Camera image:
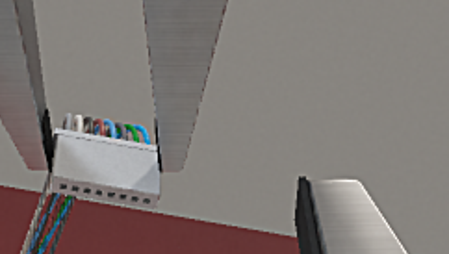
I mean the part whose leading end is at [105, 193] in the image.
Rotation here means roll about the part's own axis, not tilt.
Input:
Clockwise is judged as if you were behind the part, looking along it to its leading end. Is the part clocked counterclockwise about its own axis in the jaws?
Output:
yes
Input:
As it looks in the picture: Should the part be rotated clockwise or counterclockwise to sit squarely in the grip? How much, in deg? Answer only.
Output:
counterclockwise, 17°
